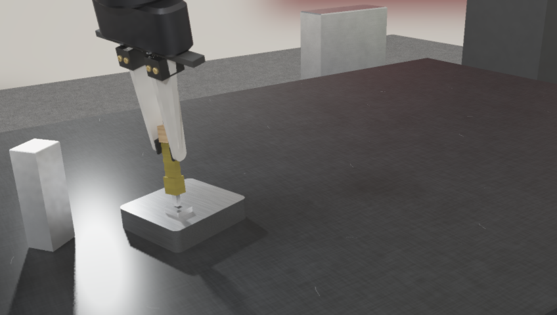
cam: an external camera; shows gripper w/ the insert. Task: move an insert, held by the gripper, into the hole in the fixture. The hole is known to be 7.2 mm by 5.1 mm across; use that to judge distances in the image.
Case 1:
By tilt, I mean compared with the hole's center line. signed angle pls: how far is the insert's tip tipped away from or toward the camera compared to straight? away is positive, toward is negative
-8°
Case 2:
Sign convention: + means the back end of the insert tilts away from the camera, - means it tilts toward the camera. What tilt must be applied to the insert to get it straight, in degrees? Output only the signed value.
-8
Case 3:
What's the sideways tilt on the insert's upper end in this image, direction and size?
Left, 2°
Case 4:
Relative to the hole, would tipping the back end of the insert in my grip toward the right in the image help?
Yes
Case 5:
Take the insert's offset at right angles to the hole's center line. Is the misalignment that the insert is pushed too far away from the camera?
No
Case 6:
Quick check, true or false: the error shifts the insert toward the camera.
True
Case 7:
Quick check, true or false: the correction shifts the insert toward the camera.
False
